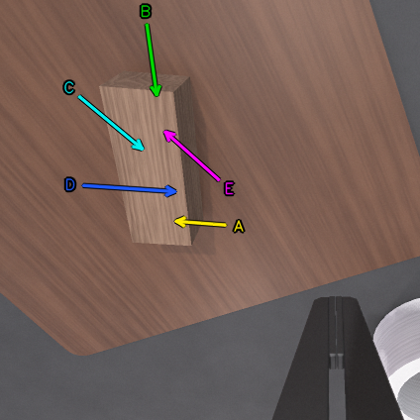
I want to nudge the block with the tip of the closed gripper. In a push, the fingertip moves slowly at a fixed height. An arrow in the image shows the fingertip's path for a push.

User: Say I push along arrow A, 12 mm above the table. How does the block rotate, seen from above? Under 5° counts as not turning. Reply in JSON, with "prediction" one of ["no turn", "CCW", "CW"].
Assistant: {"prediction": "CW"}

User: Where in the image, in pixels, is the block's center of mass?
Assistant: [159, 163]

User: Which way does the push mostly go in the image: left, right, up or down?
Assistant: left
